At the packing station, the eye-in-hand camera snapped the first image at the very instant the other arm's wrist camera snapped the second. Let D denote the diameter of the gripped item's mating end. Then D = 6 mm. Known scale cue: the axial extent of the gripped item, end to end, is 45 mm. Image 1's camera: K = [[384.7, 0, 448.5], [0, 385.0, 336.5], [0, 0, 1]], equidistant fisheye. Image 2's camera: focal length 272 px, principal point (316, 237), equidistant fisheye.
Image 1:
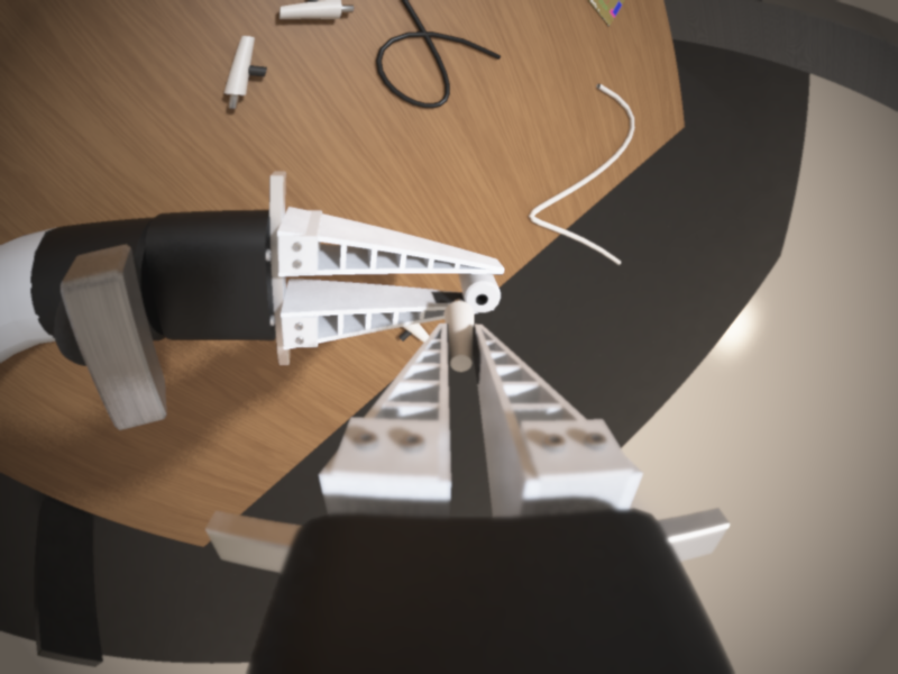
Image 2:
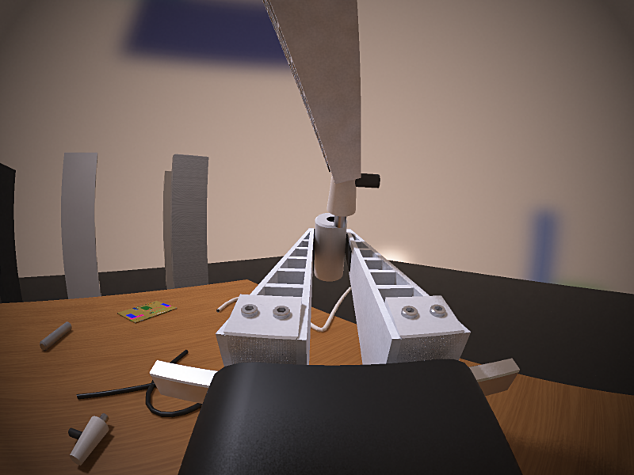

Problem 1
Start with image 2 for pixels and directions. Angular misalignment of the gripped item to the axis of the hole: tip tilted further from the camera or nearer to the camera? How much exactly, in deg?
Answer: 5° further
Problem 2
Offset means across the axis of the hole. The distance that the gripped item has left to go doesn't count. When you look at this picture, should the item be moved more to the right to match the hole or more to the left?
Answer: left
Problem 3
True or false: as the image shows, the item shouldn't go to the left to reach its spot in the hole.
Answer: False
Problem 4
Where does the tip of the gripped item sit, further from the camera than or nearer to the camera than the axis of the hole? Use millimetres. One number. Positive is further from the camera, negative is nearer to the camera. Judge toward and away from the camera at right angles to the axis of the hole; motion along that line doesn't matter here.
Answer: -11.3
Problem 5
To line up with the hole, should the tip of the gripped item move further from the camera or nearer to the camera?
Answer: Further
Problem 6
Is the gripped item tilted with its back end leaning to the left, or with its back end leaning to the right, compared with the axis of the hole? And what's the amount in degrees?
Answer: 1° right
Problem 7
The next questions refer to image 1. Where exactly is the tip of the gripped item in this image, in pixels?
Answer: (458, 304)
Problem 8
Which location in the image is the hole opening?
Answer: (481, 299)
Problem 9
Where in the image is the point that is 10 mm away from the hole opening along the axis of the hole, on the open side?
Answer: (485, 310)
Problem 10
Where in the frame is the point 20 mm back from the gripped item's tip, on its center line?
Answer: (459, 327)
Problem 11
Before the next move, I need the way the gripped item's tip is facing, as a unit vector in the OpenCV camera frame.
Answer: [0.00, -0.58, 0.82]
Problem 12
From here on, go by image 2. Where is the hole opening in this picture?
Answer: (332, 219)
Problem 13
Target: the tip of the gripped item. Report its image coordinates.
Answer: (339, 225)
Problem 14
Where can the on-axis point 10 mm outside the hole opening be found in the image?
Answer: (333, 202)
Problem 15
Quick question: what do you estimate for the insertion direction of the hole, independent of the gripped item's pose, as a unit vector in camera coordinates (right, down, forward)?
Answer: [-0.02, 0.87, 0.49]
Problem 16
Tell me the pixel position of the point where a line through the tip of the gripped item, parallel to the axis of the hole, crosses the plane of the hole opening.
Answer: (339, 229)
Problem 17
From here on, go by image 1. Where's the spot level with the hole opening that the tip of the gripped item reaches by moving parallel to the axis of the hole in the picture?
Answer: (458, 302)
